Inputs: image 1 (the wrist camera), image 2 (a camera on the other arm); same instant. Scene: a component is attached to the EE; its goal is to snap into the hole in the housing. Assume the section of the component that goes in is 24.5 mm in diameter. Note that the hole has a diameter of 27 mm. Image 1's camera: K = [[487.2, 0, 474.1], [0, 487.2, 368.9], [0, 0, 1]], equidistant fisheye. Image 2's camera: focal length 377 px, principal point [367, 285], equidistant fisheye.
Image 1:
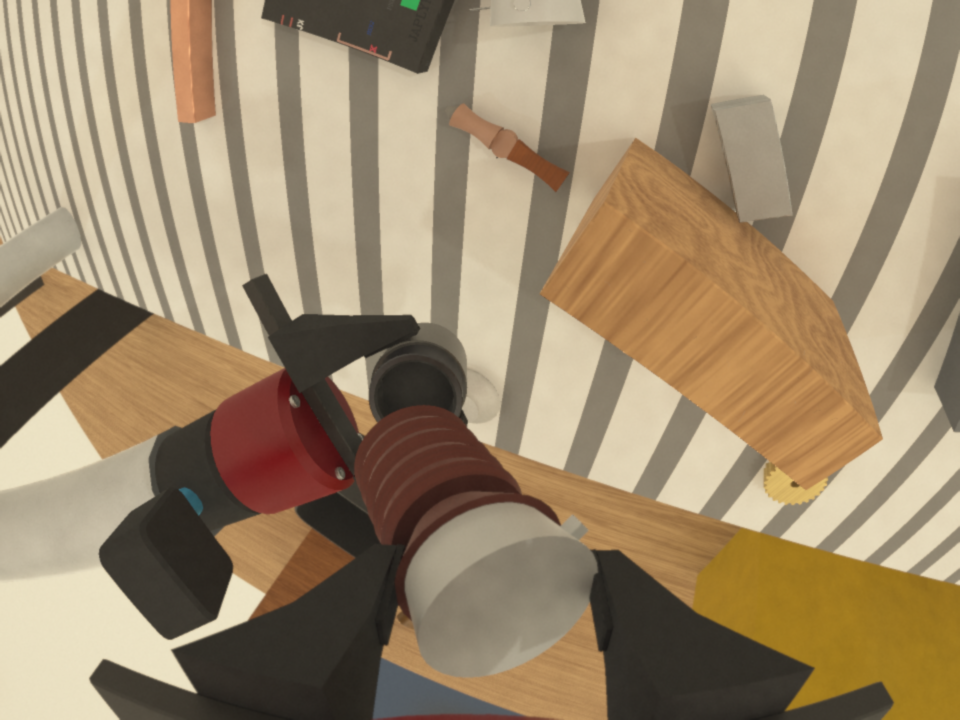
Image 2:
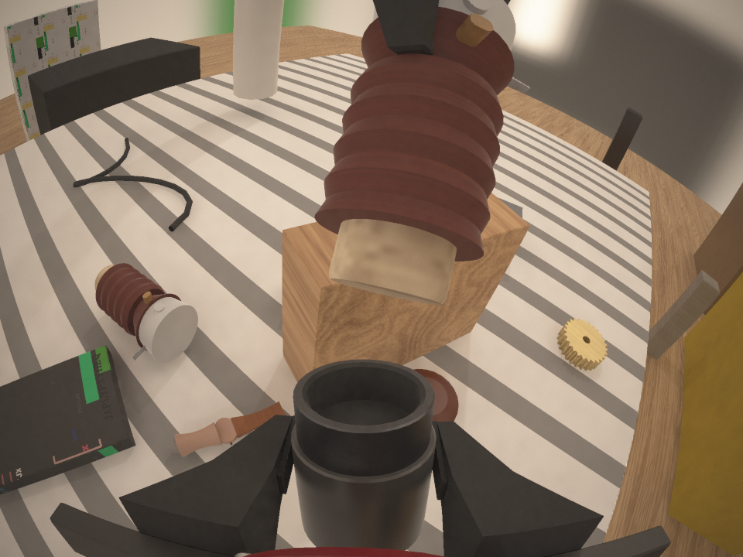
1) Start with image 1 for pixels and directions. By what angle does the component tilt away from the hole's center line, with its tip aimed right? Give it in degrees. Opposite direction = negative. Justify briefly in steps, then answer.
Tip at [405, 444]
50 mm back along its center line: [468, 546]
If it were straight, that would be at [379, 545]
The difference has a component of 87.6 px right
At about 4.62 px/mm, that's 87.6 / 4.62 = 19.0 mm
Its rear end leans asin(19.0 / 50) = 22° that way, so its tip points left
Answer: -22
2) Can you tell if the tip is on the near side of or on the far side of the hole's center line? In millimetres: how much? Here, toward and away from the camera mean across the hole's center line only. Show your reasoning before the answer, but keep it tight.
Image 1: tip at [405, 444], hole at [415, 400]
Image 2: tip at [386, 292], hole at [364, 389]
Let g be the gap along the axis, d the offset away from image 1's camera, and s the offset to the right in image 1
s ≈ 0.7 mm
In image 1 it looks 13.9 mm out along the axis: 0.37 g + 0.93 d = 13.9
In image 2 it looks 19.5 mm out along the axis: 0.86 g - 0.35 d + 0.37 s = 19.5
Solving: g = 24.5 mm, d = 5.2 mm
Answer: 5.2 mm to the far side
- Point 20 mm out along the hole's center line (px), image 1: [408, 422]
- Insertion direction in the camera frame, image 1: [-0.02, -0.29, 0.96]
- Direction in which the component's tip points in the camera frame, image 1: [-0.39, -0.32, 0.86]
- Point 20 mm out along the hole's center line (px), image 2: [364, 308]
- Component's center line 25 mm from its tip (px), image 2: [411, 178]
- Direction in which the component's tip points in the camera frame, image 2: [-0.23, 0.97, -0.07]
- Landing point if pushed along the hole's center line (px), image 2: [383, 396]
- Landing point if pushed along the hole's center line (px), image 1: [413, 414]
